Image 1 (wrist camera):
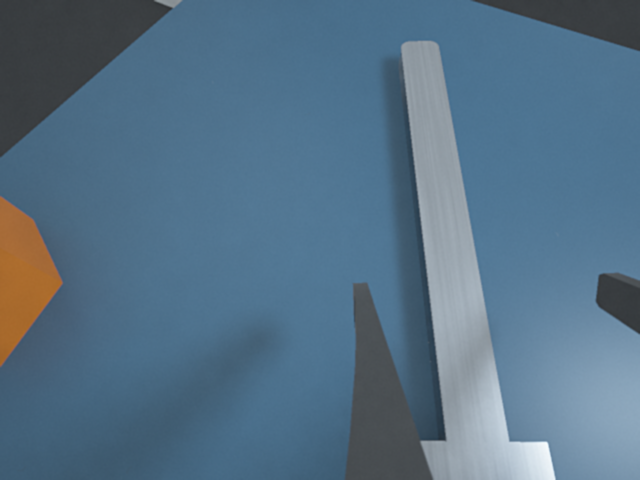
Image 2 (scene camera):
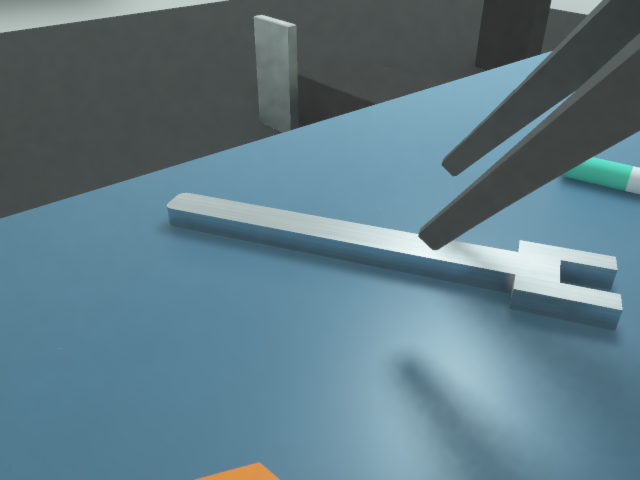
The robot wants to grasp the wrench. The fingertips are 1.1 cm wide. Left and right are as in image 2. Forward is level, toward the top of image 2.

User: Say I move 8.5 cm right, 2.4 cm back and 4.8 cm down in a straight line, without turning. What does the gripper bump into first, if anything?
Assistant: The table
